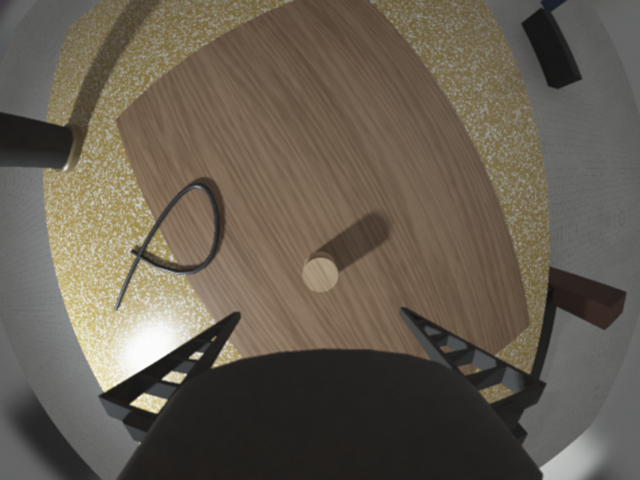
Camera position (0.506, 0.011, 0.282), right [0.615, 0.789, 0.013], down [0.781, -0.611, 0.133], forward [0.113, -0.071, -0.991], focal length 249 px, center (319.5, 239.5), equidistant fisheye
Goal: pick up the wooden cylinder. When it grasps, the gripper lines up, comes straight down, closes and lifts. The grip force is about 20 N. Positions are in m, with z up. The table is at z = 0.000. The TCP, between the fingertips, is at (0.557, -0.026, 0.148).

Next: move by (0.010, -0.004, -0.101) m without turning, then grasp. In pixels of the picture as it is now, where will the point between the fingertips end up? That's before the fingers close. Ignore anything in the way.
(322, 281)

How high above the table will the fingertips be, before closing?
0.047 m

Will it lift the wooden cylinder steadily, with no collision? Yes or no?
No

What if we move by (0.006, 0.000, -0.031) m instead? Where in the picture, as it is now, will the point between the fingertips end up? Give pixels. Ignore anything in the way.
(325, 303)

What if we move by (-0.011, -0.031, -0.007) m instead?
(269, 324)

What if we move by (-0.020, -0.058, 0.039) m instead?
(206, 376)

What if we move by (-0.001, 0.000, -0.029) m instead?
(319, 297)
